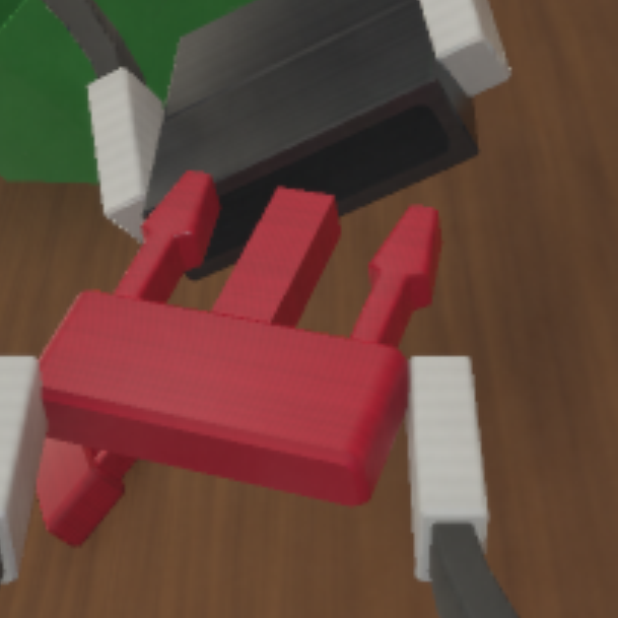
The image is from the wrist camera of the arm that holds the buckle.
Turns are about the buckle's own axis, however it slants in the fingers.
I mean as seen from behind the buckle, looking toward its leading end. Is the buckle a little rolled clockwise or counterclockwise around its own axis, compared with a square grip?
Counterclockwise

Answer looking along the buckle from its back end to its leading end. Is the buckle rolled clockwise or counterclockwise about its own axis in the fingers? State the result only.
Counterclockwise
